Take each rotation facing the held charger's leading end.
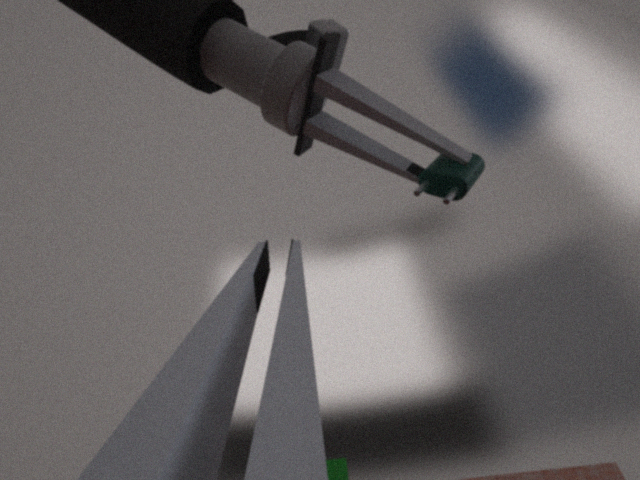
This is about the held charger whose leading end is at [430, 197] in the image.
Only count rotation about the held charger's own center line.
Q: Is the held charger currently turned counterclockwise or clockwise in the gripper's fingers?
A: Counterclockwise
